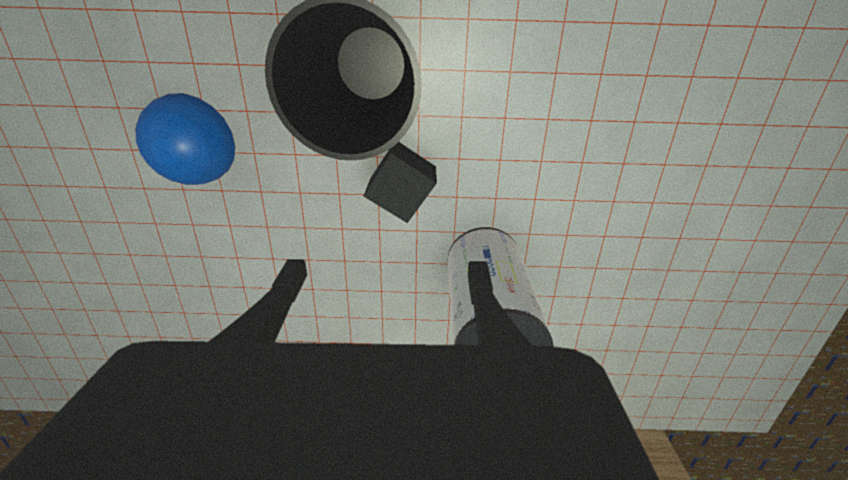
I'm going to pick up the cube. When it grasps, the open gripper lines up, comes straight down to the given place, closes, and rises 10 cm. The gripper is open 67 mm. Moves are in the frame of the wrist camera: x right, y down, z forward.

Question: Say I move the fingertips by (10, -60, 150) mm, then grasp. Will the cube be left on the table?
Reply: Yes.

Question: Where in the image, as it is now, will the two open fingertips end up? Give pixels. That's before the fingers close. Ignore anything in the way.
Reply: (375, 178) and (460, 179)

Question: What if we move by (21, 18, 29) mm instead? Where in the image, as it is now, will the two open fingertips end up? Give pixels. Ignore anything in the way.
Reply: (366, 299) and (504, 301)

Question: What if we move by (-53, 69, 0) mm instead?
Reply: (180, 432) and (340, 435)

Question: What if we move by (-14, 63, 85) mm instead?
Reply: (323, 359) and (431, 361)

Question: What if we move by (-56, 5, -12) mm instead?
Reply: (153, 281) and (325, 283)

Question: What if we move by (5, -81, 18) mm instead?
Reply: (328, 89) and (473, 90)

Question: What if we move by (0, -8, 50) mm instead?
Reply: (333, 247) and (457, 248)

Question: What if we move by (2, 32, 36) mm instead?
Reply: (331, 326) and (464, 327)

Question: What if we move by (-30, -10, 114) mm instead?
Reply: (310, 242) and (406, 243)
